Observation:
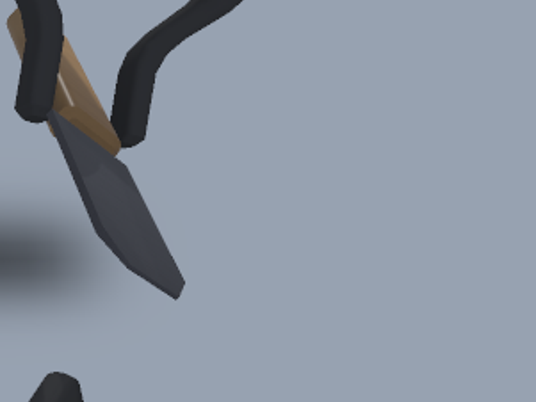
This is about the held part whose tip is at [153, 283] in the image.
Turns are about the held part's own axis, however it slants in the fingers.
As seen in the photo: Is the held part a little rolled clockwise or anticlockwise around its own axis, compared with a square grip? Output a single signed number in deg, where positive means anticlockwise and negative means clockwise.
-21.6
